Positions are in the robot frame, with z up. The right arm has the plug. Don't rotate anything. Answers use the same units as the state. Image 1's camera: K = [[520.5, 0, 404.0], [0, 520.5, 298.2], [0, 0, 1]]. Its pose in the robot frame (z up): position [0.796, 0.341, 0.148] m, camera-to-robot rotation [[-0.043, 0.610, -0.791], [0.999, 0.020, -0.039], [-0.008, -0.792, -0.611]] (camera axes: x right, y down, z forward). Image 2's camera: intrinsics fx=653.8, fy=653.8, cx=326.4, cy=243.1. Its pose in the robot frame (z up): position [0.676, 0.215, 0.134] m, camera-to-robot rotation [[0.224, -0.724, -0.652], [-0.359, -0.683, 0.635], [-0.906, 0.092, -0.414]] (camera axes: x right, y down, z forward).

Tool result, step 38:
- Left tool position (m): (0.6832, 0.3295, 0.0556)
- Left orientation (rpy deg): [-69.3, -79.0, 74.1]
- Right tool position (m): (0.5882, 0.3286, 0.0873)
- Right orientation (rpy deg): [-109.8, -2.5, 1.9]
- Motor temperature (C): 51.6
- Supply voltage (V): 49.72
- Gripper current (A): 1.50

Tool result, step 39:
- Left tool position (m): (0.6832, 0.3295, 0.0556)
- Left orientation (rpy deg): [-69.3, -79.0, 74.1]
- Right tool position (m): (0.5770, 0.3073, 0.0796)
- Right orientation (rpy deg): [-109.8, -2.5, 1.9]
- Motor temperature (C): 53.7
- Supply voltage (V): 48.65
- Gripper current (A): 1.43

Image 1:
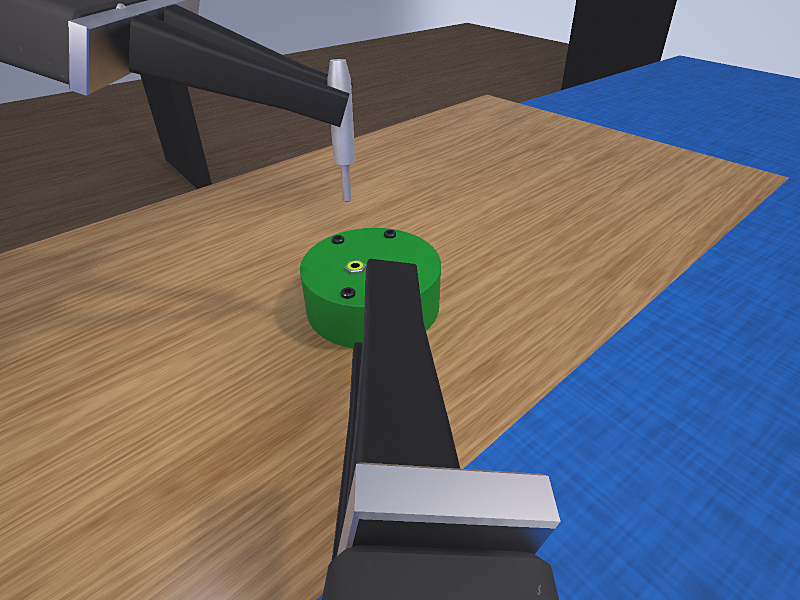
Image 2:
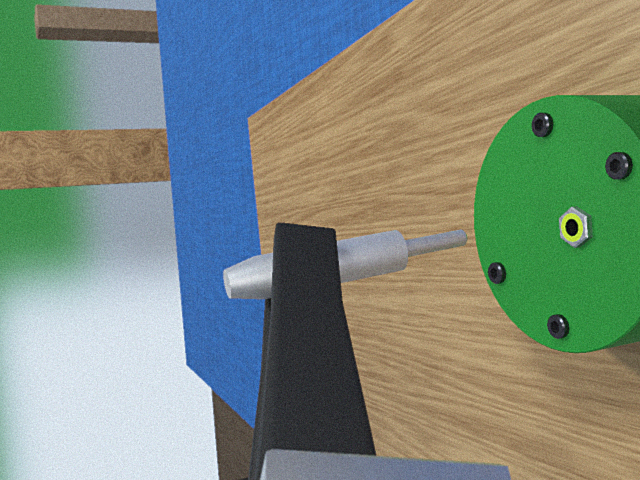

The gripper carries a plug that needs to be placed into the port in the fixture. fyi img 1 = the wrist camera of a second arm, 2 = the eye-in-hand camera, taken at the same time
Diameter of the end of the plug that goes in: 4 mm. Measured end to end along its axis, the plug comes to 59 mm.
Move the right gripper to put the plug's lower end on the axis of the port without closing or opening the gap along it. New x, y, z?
(0.5751, 0.3084, 0.0796)
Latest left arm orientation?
[-69.3, -79.0, 74.1]
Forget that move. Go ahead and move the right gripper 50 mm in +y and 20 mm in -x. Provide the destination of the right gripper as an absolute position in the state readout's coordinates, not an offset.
(0.5570, 0.3573, 0.0796)
